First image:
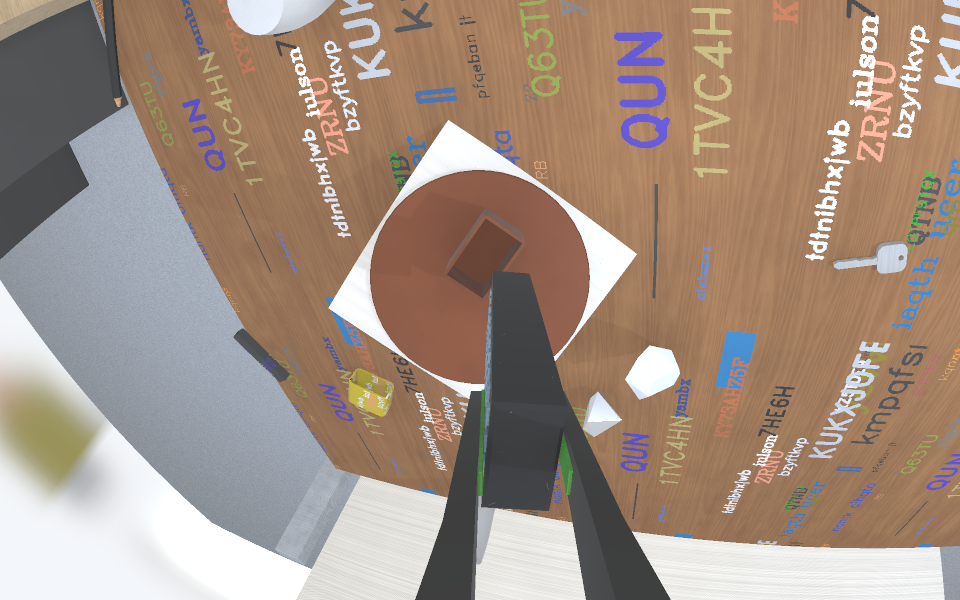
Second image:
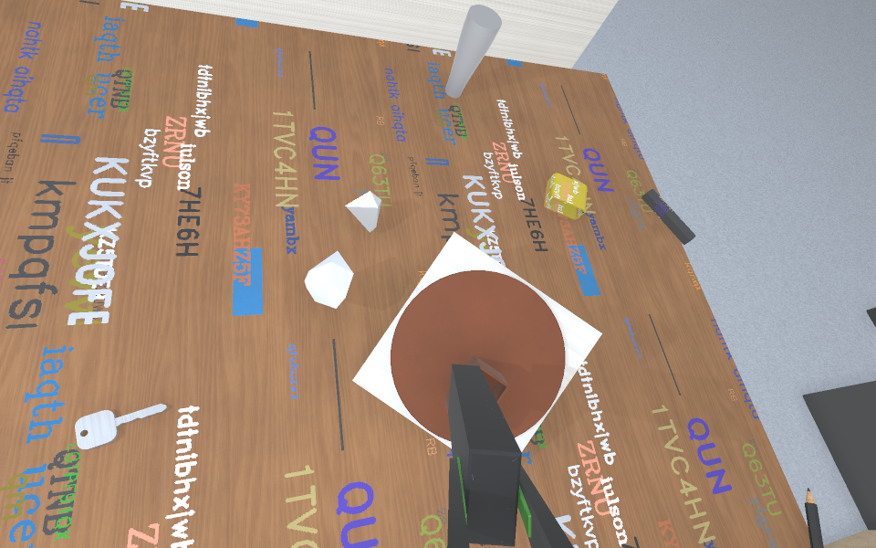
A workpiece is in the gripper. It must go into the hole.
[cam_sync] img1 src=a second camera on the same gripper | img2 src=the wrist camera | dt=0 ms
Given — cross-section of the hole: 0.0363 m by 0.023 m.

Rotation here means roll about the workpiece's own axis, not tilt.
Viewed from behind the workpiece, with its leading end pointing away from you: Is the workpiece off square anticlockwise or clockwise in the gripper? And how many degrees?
4 degrees clockwise

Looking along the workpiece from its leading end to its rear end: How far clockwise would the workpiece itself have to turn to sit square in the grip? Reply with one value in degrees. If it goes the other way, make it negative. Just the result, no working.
4

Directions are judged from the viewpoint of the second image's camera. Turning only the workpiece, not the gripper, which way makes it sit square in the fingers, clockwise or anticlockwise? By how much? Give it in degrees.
4 degrees anticlockwise

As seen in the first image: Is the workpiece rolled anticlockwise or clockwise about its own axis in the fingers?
clockwise
